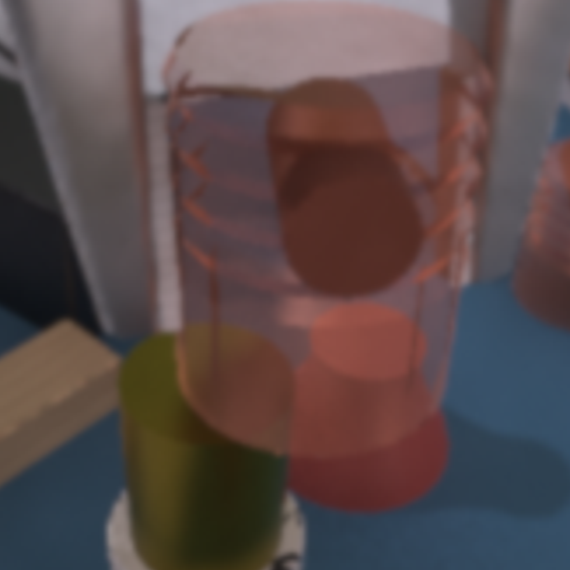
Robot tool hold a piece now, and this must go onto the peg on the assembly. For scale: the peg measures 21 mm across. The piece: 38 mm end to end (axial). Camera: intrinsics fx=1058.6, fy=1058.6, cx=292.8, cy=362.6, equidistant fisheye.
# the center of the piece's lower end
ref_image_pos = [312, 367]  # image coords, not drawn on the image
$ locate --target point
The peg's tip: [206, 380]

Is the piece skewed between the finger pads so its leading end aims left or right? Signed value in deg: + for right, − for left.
0
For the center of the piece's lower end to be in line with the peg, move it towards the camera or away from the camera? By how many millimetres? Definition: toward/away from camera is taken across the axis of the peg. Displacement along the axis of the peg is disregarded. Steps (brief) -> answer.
Leading end at [312, 367], peg at [206, 380]
Gap along the axis ≈ 4.6 mm
Pushed straight on, it lands at [309, 397]
Its miss has a component of 12.0 px towards the camera
Scale that way ≈ 5.91 px/mm
Offset = 12.0 / 5.91 = 2.0 mm
So: away, 2.0 mm
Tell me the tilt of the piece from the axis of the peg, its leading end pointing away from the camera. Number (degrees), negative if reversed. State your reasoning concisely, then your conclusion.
If it were straight, the piece would be seen about 48° from end-on
It's seen about 52° from end-on
Its back end leans 52 - 48 = 4° away from the camera, so its leading end points towards the camera
So: -4
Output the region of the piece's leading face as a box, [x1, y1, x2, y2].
[179, 293, 445, 459]
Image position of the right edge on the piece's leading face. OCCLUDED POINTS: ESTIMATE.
[444, 371]
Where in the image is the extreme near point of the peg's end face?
[200, 444]
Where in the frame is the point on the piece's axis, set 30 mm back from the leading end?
[324, 125]
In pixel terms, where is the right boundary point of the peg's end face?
[295, 384]
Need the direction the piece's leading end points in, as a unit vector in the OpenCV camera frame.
[-0.03, 0.79, 0.61]
